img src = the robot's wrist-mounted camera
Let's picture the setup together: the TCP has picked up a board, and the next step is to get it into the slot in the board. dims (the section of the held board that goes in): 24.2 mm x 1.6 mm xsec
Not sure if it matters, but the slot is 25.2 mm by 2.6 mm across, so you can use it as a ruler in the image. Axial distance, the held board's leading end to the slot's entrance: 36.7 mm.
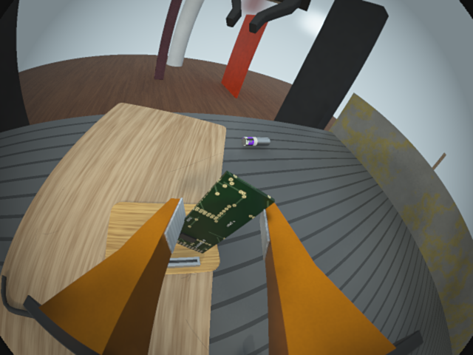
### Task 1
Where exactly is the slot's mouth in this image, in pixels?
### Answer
(182, 261)
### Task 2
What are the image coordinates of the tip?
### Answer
(185, 246)
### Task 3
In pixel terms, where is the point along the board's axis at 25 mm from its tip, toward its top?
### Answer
(204, 229)
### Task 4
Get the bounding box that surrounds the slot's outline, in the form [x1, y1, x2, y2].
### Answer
[166, 259, 197, 263]
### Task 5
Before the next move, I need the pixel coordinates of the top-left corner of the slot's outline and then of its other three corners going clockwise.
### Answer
(166, 260), (197, 259), (197, 262), (166, 263)
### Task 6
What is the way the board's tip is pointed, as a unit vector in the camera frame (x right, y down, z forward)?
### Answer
[-0.59, 0.61, 0.52]
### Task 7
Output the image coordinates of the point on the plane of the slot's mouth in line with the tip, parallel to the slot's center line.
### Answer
(182, 261)
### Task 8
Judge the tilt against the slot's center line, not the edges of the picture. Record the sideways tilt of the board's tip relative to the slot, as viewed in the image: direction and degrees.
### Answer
Left, 17°
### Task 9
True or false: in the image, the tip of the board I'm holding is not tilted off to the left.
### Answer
False
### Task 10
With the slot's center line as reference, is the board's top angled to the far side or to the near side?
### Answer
far side
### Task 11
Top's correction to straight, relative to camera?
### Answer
6° toward the camera.
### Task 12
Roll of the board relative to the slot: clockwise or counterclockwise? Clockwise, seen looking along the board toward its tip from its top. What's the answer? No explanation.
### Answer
clockwise
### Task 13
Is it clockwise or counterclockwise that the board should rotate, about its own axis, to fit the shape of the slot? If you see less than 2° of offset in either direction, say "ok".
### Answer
counterclockwise
